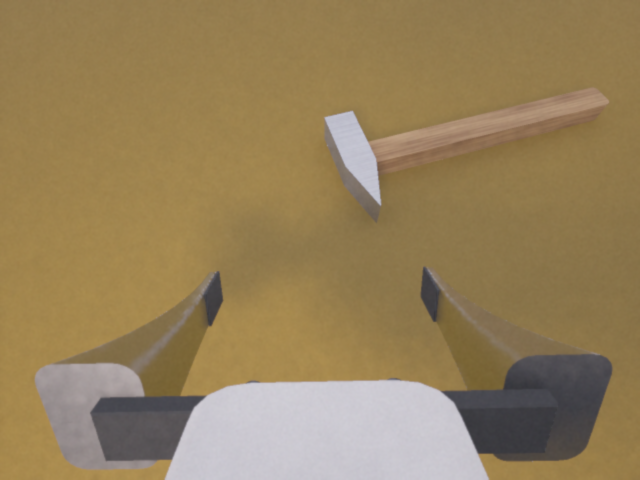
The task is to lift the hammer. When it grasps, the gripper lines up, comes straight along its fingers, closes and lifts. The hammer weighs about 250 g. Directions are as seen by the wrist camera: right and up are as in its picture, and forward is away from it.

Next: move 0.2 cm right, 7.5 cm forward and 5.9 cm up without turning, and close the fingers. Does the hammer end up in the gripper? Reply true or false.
true

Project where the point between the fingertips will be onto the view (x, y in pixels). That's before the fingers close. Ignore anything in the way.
[323, 181]

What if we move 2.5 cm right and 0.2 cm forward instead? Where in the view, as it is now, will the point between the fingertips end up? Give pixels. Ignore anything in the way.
[375, 283]

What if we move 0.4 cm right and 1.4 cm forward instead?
[329, 280]
